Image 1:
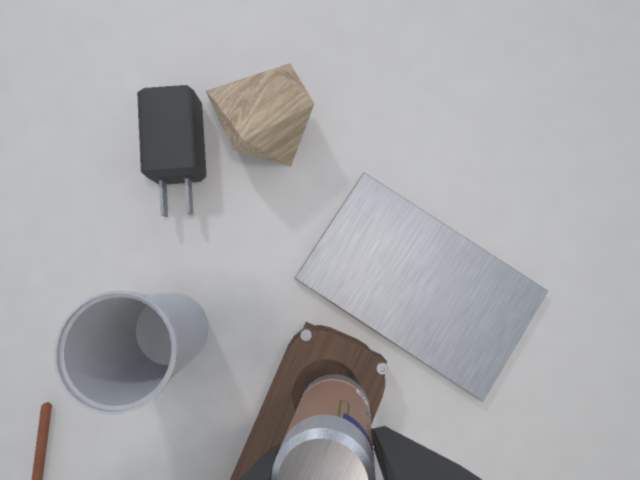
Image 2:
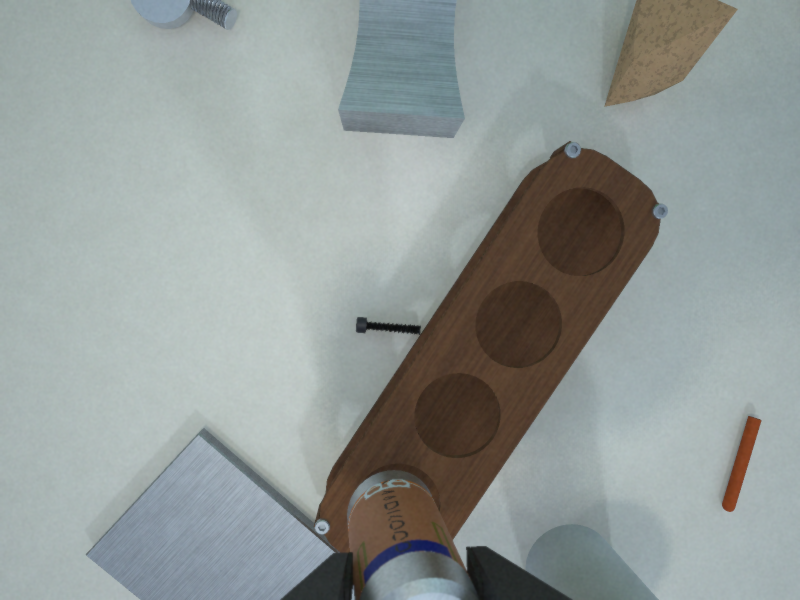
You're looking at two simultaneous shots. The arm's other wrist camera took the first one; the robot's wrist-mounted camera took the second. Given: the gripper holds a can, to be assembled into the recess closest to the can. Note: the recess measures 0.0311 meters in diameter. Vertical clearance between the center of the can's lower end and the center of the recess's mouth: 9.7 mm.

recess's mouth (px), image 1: [326, 394]
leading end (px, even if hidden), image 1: [334, 408]
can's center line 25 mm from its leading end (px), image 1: [331, 432]
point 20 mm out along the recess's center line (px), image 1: [328, 409]
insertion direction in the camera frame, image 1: [-0.02, 0.09, 1.00]
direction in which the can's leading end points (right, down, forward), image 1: [0.09, 0.07, 0.99]
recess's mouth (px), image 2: [397, 505]
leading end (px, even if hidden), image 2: [390, 509]
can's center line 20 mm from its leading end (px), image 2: [399, 543]
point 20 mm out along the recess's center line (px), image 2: [399, 536]
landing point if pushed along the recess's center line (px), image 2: [389, 496]
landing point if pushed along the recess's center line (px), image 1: [333, 400]

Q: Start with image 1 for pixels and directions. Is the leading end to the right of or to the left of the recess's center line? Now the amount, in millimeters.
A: 2.9 mm right

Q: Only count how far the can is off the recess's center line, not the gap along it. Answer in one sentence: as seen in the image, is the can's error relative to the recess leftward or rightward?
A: Its error is rightward.

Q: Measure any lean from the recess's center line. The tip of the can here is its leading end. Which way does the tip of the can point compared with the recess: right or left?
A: Right

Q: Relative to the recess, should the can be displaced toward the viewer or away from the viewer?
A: Toward the viewer

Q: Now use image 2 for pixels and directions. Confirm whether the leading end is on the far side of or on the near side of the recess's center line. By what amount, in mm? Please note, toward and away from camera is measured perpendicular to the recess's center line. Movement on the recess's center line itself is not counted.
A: 3.6 mm to the near side
